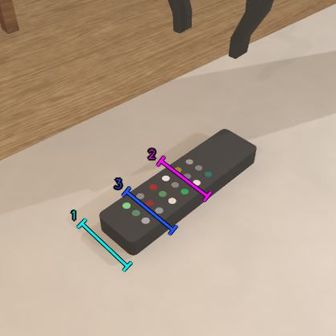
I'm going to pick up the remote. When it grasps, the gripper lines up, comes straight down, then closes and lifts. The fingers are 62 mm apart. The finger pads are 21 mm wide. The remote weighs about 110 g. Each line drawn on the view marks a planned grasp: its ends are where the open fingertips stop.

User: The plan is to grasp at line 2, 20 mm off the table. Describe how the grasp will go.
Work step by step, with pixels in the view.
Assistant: Open fingertips: (160, 161) and (207, 196)
Way in: clear.
Between the pads: nothing. They close 2 mm short of it.
Answer: The fingers miss it, and close on air.
